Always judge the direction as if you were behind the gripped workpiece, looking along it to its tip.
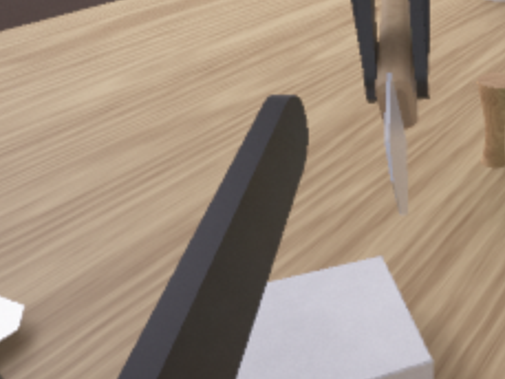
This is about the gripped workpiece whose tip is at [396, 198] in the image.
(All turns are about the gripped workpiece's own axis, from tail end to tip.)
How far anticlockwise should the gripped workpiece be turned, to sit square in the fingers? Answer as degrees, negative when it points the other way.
5
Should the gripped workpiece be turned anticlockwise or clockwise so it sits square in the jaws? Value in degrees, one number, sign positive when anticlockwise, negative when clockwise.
5
